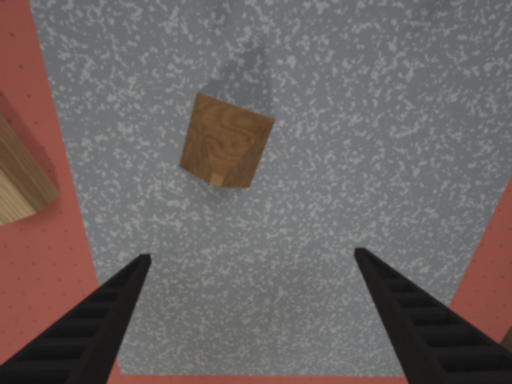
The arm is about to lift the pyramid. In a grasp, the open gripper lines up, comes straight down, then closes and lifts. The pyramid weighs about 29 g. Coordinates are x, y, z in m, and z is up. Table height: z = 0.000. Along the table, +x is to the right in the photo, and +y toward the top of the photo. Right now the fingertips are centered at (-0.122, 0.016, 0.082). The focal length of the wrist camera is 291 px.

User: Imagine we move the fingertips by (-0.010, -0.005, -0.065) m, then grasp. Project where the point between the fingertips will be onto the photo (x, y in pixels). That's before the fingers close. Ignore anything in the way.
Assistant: (235, 193)

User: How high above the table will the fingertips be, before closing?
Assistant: 0.017 m

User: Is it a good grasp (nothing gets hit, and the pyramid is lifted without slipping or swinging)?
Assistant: No.

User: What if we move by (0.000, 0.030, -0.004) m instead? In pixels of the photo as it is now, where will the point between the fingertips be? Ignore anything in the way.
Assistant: (252, 183)

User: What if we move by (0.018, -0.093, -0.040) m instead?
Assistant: (279, 327)

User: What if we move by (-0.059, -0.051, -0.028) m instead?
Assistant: (148, 296)

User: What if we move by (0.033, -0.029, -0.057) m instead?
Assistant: (304, 232)

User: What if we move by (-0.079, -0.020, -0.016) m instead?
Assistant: (87, 269)

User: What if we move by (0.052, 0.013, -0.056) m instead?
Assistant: (344, 171)

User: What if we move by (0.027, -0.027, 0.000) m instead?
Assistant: (313, 302)
